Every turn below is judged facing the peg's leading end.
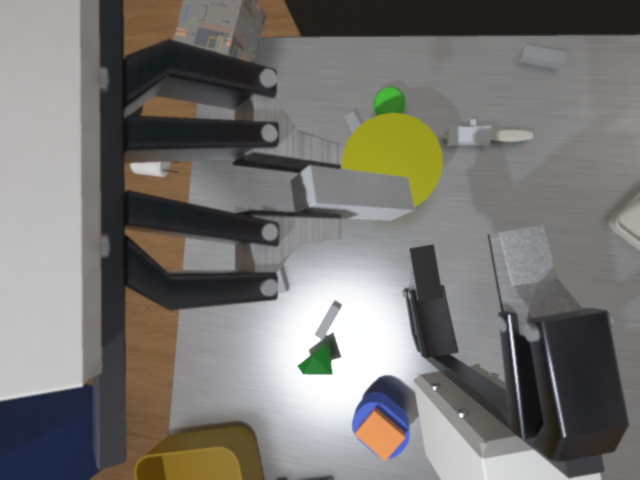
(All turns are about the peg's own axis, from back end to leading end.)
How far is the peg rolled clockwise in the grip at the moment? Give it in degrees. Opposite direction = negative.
14.5
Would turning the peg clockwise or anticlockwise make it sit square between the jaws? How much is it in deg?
14.5° anticlockwise
